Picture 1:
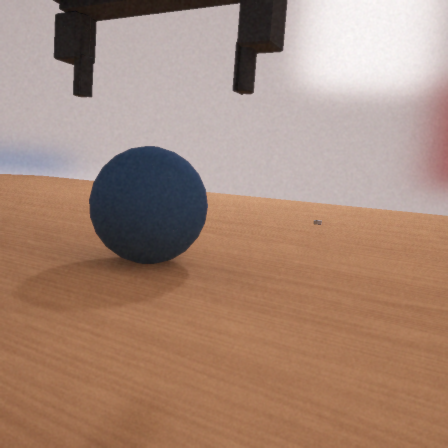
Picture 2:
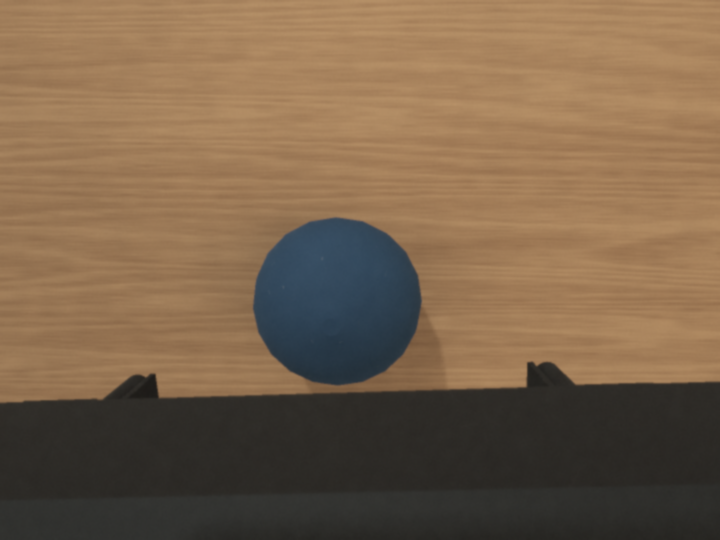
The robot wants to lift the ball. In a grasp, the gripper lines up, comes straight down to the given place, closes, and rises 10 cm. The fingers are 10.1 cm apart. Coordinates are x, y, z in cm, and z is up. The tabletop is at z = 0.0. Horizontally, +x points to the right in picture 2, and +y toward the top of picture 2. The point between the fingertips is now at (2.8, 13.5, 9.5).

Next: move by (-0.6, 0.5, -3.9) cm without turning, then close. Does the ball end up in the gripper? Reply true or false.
false

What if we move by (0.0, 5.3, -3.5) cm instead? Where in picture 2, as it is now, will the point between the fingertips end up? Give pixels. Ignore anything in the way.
(345, 185)

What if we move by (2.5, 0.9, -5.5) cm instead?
(413, 299)

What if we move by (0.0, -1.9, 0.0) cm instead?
(340, 445)

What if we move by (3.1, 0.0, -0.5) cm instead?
(449, 375)
